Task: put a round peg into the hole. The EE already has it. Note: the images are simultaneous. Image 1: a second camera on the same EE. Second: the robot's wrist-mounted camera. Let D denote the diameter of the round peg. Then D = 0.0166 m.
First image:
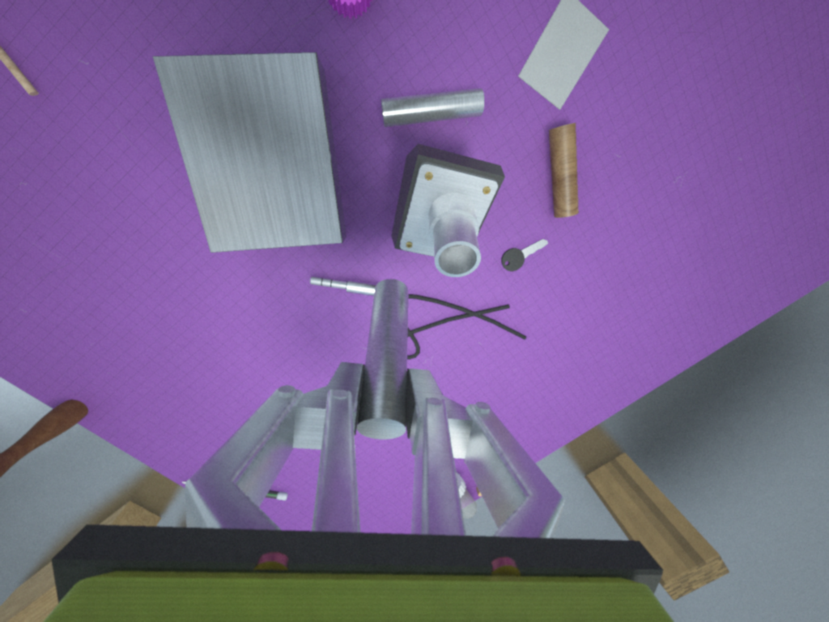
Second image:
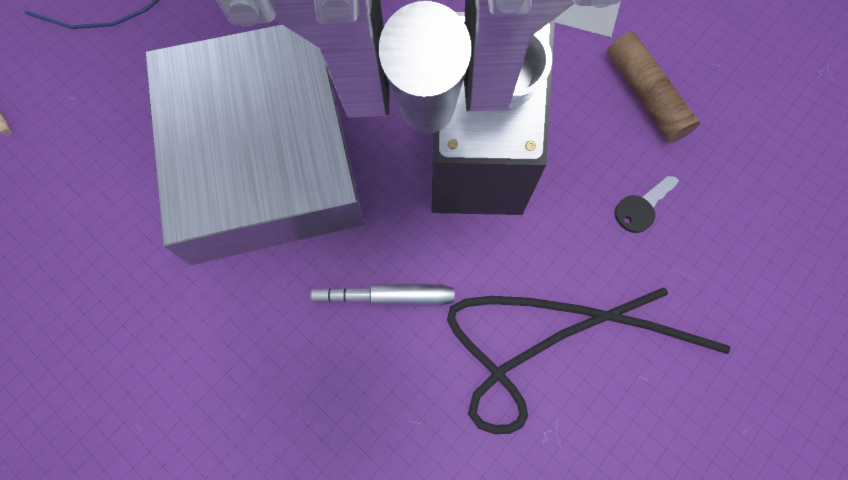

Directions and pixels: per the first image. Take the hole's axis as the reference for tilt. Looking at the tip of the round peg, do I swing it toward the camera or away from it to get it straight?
Toward
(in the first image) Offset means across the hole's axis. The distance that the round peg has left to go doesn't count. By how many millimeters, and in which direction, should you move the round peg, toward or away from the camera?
7.9 mm toward the camera
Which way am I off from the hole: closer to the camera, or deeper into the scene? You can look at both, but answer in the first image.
Deeper into the scene.
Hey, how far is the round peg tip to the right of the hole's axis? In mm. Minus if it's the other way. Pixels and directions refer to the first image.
-32.8
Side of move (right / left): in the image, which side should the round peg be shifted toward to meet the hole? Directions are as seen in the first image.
Right
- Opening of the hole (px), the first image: (457, 260)
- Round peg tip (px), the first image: (391, 291)
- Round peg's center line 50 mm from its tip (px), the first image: (385, 380)
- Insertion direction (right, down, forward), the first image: [0.01, -0.76, 0.65]
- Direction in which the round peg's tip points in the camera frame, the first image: [0.00, -0.72, 0.69]
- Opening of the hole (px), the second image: (517, 60)
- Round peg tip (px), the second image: (428, 106)
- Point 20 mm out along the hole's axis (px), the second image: (529, 47)
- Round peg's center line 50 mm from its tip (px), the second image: (426, 72)
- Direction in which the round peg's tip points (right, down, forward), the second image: [0.02, -0.11, 0.99]
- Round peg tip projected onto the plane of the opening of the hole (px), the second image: (428, 110)
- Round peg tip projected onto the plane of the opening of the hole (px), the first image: (392, 273)
